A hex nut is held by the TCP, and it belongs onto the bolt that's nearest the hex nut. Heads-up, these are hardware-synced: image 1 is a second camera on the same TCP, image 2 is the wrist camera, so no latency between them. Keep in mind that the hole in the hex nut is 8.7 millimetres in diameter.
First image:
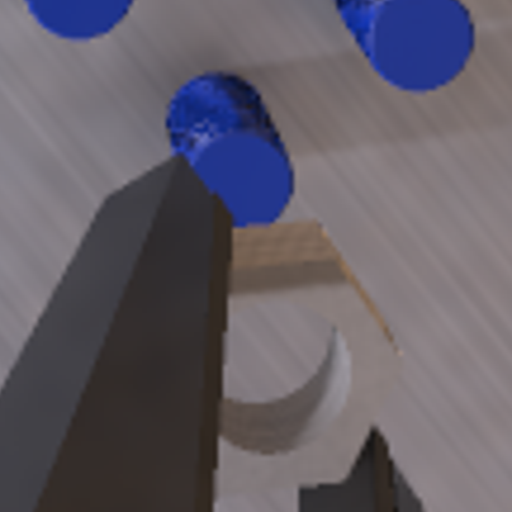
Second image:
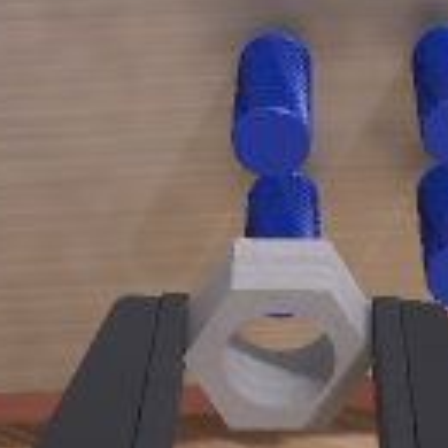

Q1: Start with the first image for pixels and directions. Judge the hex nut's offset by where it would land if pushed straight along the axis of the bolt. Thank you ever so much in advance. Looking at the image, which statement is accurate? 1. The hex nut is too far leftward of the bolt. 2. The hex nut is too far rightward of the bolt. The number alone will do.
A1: 1
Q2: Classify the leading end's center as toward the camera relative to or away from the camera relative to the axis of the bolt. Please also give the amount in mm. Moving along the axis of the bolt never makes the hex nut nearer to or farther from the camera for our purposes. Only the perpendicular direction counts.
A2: toward, 0.9 mm
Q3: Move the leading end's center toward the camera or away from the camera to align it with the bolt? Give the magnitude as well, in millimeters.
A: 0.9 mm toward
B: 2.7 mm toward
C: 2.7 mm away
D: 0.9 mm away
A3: D
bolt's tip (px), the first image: (239, 185)
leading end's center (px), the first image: (258, 330)
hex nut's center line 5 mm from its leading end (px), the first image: (269, 364)
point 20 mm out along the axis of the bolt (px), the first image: (276, 289)
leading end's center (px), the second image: (280, 305)
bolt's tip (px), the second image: (271, 143)
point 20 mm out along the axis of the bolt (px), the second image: (265, 267)
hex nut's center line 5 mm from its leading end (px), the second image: (279, 345)
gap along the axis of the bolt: 27.1 mm
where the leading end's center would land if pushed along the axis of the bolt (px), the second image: (285, 130)
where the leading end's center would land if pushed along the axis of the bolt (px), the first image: (211, 181)
